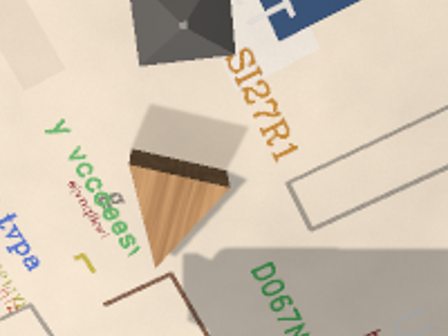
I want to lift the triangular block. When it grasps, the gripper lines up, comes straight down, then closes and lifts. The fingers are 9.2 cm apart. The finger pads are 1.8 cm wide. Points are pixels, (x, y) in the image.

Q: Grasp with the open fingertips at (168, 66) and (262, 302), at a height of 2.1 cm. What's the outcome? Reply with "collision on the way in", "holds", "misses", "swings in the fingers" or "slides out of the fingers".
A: misses
